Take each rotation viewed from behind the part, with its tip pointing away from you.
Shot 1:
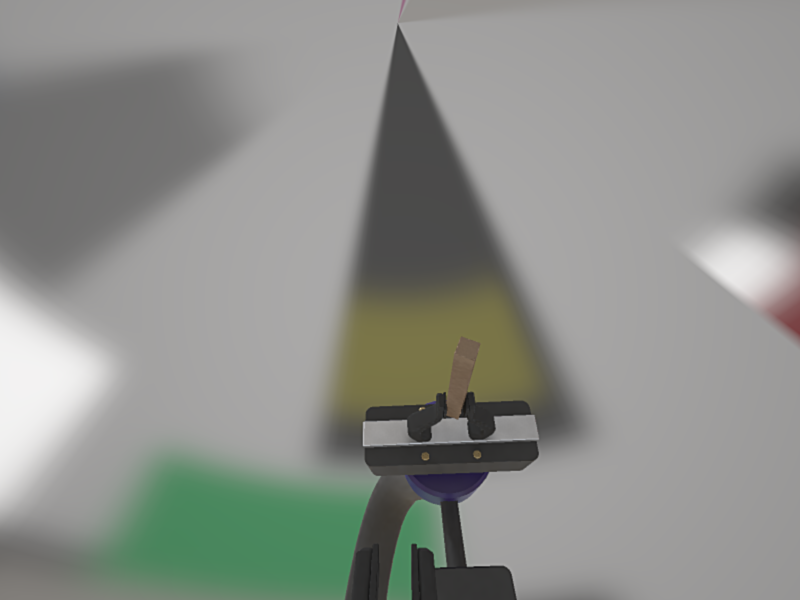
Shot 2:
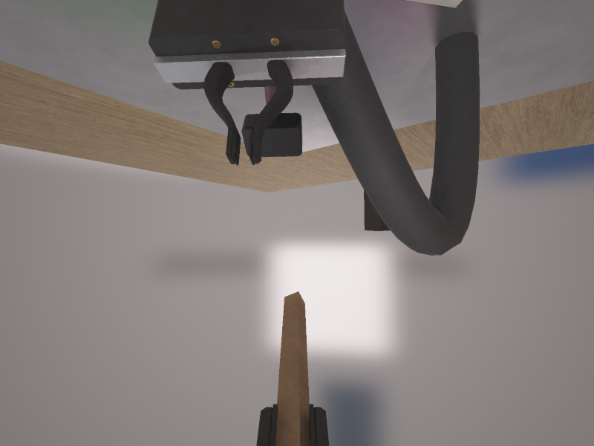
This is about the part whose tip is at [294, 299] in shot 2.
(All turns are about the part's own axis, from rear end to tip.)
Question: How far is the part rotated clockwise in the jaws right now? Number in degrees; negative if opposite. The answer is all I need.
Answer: -24.8

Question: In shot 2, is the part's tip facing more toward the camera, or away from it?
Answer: away

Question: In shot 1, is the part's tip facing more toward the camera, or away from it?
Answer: toward
